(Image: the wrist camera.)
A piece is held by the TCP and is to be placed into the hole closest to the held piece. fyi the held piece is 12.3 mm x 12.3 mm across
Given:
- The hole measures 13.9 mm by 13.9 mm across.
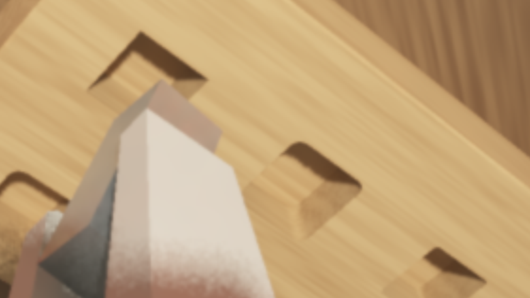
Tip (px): [167, 125]
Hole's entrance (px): [146, 85]
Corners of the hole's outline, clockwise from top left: [140, 30], [209, 79], [152, 137], [85, 91]
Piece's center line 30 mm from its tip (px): [103, 263]
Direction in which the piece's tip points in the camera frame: [0.31, -0.60, 0.74]
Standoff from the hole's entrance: 9 mm
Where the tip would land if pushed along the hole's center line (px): [165, 95]
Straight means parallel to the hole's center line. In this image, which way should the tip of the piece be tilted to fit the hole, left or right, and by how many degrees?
Left, 18.6 degrees
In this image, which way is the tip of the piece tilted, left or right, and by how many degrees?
Right, 18.6 degrees
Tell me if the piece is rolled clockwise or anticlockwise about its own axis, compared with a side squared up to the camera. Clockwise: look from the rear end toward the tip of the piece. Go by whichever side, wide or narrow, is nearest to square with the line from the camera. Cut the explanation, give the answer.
Clockwise
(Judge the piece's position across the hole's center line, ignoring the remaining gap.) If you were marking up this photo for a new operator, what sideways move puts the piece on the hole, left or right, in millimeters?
Left, 3 mm
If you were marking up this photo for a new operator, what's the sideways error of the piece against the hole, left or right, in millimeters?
Right, 3 mm
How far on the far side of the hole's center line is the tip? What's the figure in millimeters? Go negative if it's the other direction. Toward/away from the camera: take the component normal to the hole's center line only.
2
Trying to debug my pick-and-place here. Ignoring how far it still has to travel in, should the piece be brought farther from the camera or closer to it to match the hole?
Closer
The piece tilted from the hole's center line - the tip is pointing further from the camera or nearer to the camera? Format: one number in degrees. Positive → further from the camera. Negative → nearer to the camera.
-5.1
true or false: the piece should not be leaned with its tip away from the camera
false
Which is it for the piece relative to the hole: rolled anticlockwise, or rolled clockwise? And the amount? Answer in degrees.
0.0°
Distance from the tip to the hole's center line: 3 mm
